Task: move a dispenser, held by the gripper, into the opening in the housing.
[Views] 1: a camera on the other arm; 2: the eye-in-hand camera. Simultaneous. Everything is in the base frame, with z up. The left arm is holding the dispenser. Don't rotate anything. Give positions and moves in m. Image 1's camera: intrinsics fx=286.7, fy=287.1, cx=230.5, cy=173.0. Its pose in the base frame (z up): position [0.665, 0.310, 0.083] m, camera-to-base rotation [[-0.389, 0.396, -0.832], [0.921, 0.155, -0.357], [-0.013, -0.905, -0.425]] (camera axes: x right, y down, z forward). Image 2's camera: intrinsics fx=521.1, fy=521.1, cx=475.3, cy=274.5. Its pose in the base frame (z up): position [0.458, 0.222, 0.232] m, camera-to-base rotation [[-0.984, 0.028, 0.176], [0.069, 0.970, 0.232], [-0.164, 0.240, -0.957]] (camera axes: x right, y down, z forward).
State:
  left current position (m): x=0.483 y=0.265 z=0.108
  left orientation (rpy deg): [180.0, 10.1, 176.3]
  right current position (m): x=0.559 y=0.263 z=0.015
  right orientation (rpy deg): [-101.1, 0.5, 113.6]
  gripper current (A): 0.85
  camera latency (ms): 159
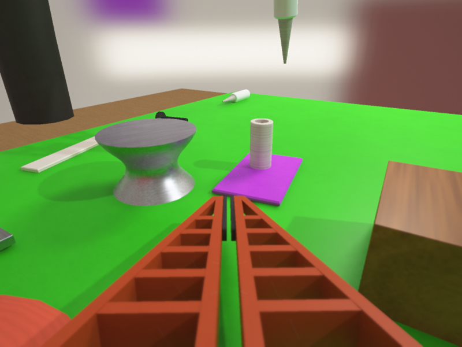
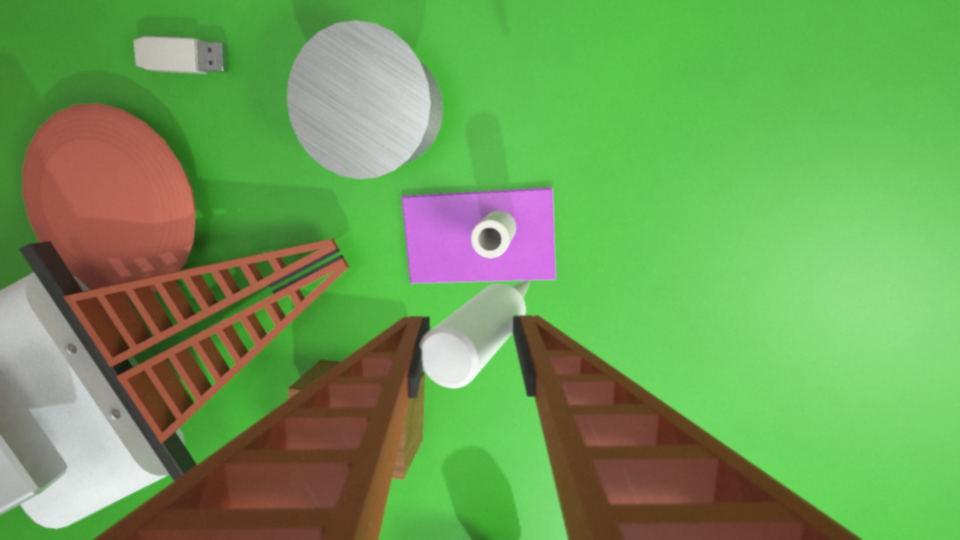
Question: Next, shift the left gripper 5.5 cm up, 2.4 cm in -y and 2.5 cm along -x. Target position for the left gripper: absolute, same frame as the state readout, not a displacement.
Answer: x=0.458 y=0.241 z=0.163
